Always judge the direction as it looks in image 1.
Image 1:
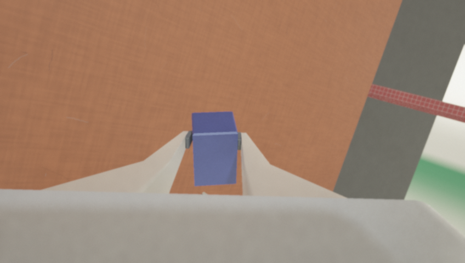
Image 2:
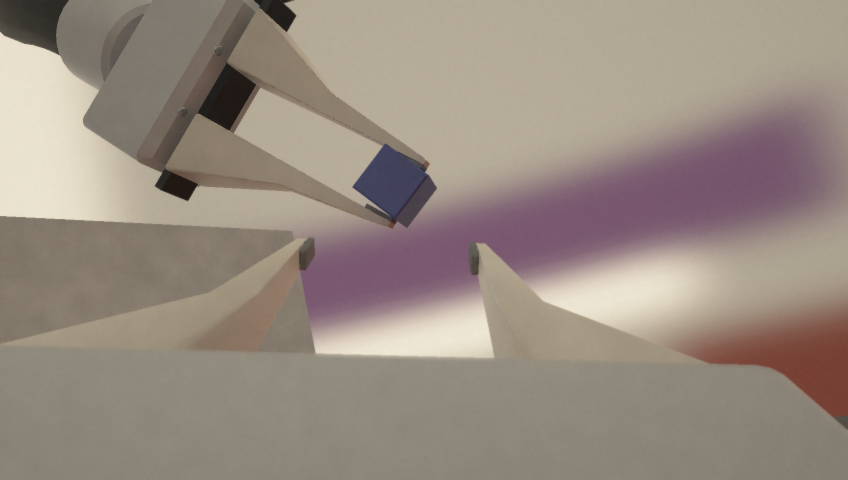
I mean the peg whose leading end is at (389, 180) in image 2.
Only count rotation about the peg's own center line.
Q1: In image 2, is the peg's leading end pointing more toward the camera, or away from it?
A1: toward

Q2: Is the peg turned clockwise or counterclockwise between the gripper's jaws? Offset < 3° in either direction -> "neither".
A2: counterclockwise
